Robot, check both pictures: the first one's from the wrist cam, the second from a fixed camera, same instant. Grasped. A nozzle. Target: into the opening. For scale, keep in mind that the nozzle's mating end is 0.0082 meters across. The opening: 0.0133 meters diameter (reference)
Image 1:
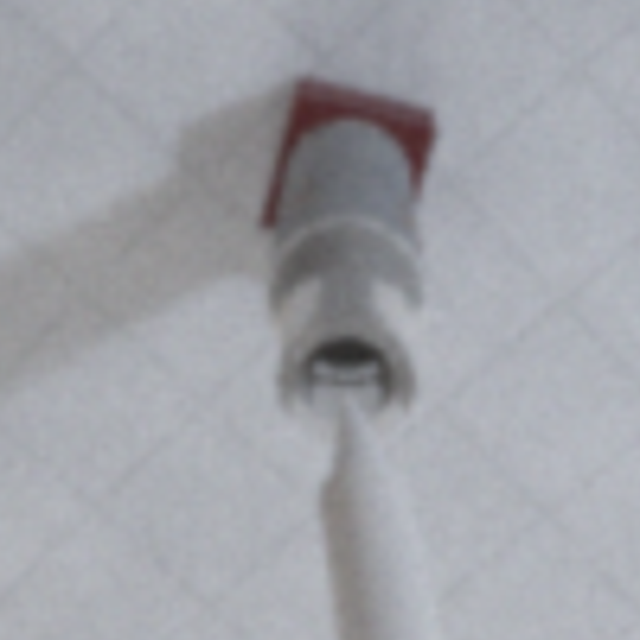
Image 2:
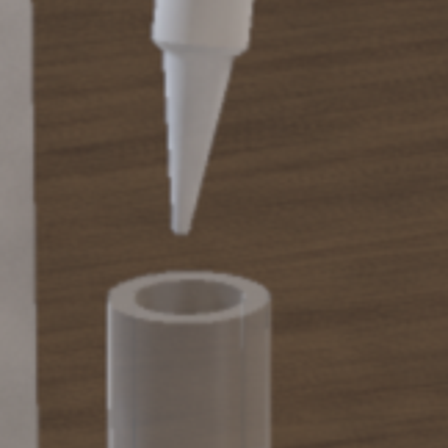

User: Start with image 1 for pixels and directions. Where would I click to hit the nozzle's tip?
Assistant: [346, 394]
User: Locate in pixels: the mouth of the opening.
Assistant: [346, 382]
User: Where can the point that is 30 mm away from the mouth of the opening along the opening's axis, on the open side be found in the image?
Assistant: [345, 467]
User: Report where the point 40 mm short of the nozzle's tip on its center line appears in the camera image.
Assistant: [380, 590]
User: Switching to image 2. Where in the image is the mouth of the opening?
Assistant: [188, 297]
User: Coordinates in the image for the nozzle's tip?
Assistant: [180, 232]
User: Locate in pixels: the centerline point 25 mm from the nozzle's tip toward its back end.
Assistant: [202, 18]
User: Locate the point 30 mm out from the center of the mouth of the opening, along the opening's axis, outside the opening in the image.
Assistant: [187, 49]
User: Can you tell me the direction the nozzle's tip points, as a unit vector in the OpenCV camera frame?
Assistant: [-0.09, 0.98, 0.19]
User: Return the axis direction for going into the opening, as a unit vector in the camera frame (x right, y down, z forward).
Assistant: [0.04, 0.92, 0.40]
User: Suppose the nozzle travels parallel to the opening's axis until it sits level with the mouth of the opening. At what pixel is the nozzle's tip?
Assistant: [180, 298]
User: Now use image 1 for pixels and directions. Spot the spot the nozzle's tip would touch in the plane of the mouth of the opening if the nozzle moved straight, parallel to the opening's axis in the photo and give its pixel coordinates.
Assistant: [346, 374]
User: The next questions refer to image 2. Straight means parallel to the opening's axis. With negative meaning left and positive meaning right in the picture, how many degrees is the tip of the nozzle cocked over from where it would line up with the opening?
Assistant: -6.0°
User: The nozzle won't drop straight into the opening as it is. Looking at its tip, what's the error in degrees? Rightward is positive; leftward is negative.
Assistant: -6.0°
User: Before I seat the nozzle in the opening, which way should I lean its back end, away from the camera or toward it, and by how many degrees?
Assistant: Toward the camera, by 12.9 degrees.
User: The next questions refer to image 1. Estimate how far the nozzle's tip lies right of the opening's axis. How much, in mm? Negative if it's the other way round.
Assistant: 0.1
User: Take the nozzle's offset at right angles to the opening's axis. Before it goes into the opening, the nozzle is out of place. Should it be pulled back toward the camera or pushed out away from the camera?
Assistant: Pushed out
